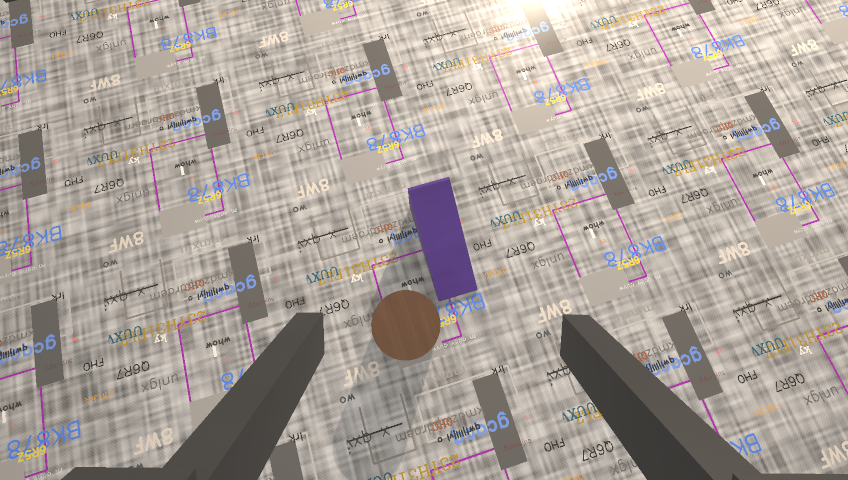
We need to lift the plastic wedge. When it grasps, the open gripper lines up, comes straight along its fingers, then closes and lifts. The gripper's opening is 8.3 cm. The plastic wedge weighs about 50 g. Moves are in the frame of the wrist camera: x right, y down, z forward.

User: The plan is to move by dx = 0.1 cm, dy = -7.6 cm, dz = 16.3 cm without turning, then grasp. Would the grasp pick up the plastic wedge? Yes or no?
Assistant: Yes

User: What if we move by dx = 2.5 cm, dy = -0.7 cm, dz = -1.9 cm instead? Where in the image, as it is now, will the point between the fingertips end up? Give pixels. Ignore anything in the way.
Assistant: (526, 322)

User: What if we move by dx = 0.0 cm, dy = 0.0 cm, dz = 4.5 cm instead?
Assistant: (438, 311)

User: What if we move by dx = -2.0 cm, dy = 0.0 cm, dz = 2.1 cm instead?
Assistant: (389, 321)

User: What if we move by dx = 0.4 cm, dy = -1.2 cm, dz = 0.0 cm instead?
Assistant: (454, 299)
